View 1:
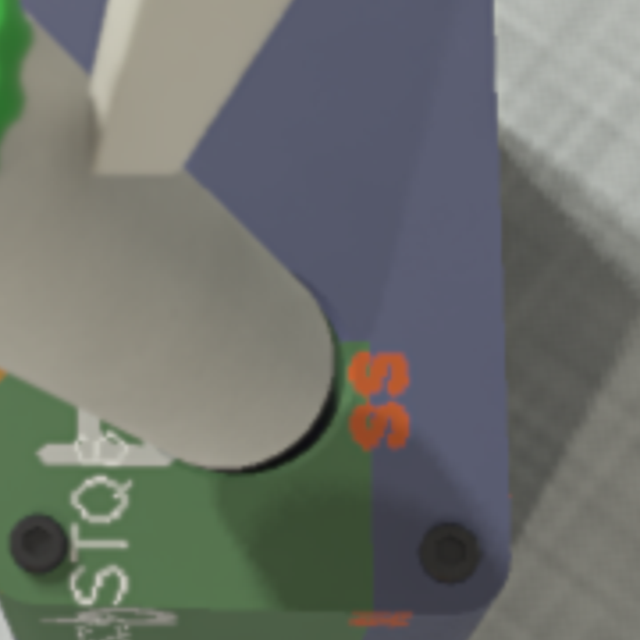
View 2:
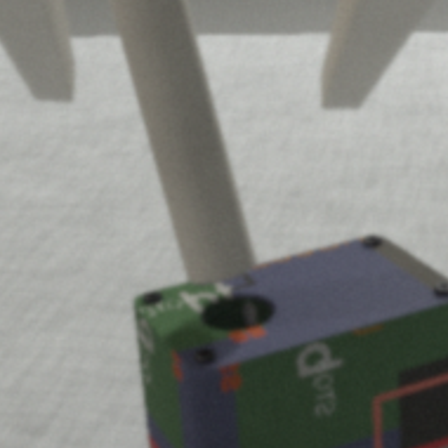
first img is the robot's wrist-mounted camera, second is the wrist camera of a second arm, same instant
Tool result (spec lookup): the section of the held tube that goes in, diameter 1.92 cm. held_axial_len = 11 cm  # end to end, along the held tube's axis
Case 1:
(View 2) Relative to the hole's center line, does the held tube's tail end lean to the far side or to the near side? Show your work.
If it were straight, the held tube would be seen about 64° from end-on
It's seen about 74° from end-on
Its tail end leans 74 - 64 = 10° to the far side, so its leading end points to the near side
So: far side
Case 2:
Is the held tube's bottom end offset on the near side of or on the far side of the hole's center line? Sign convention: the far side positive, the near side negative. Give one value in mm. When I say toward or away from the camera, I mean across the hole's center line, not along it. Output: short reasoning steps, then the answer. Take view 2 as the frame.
View 2: leading end at (222, 272), hole at (236, 311)
View 1: leading end at (226, 362), hole at (237, 369)
Let g be the gap along the axis, d the offset away from view 2's camera, and s the offset to the right in view 2
s ≈ -2.7 mm
In view 2 it looks 10.5 mm out along the axis: 0.89 g + 0.46 d = 10.5
In view 1 it looks -1.0 mm across the axis (right is positive): -0.95 d + 0.32 s = -1.0
Solving: g = 11.7 mm, d = 0.1 mm
So: 0.1
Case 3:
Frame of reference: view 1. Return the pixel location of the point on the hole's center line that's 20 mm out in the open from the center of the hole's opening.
(241, 310)
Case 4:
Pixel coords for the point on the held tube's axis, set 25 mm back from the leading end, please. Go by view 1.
(162, 316)
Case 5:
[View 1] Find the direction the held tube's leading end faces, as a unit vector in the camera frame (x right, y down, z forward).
[0.35, 0.19, 0.92]
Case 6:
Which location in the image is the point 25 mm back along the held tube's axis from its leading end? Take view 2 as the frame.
(198, 183)
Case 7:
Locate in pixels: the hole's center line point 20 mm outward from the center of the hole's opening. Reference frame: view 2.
(230, 243)
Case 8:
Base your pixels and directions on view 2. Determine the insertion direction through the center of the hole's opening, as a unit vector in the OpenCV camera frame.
[0.08, 0.94, 0.33]
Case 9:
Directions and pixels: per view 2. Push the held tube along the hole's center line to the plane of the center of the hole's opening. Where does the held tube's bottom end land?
(226, 311)
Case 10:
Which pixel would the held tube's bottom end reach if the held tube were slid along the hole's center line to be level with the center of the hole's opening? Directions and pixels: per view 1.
(224, 394)
